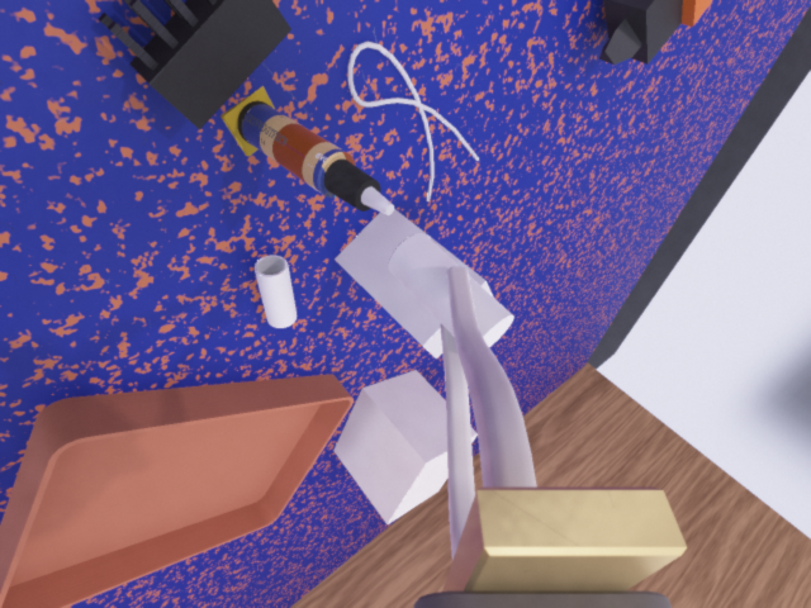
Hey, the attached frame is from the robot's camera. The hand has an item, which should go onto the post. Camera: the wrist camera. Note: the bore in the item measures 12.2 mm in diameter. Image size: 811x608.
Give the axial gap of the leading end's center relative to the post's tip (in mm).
8.0 mm
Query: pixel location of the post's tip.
(389, 209)
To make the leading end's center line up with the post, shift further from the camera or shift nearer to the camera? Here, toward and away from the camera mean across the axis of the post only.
Nearer
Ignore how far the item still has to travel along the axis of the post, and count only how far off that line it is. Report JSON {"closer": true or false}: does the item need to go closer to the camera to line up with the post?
{"closer": true}
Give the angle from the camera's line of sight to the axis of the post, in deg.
53°
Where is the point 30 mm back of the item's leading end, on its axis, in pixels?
(479, 323)
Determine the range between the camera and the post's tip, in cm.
13.1 cm
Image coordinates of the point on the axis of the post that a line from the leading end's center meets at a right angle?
(409, 222)
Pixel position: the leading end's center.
(407, 253)
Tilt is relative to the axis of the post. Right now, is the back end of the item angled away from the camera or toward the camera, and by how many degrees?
Away from the camera, 4 degrees
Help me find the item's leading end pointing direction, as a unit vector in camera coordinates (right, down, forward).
[-0.62, -0.67, 0.40]
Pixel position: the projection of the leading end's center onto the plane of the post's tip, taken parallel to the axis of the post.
(388, 240)
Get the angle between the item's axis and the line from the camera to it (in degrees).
63°
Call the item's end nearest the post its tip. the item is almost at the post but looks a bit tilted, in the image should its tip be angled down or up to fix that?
its tip should be angled down.
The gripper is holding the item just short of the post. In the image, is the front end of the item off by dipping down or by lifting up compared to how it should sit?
up
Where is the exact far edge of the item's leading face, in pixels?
(417, 258)
